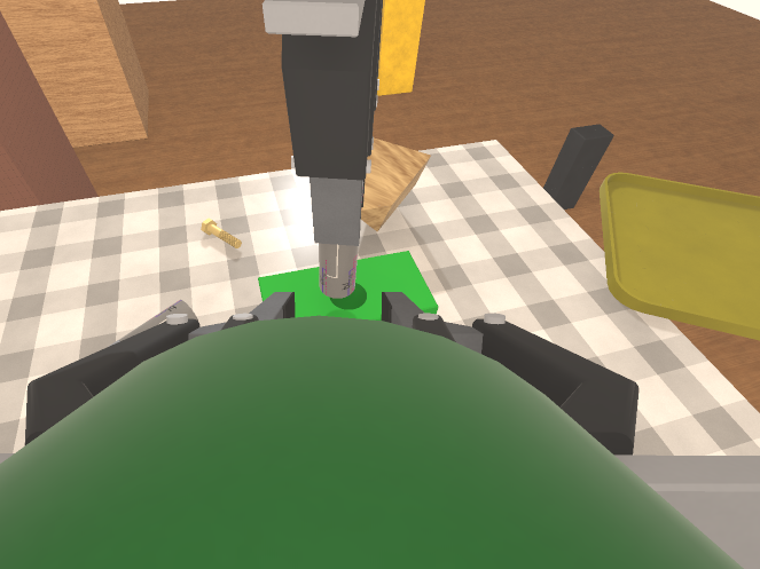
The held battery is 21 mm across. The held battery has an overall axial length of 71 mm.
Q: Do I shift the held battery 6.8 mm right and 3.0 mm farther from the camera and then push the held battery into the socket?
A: Yes. It's already straight, so go ahead.
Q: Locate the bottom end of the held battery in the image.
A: (337, 285)
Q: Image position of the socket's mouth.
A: (348, 295)
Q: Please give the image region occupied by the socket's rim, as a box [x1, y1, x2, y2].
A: [329, 281, 366, 309]
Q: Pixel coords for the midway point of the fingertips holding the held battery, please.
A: (340, 219)
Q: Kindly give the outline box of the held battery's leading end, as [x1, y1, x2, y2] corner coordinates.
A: [319, 273, 354, 298]
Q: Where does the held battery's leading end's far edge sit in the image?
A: (337, 272)
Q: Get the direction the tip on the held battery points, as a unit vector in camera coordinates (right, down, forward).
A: [-0.03, 0.63, 0.78]
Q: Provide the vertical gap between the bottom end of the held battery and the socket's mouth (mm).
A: 11.8
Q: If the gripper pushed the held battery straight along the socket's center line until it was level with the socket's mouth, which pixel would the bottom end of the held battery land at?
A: (337, 298)
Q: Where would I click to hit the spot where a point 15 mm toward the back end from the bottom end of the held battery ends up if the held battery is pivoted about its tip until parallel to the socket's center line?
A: (337, 267)
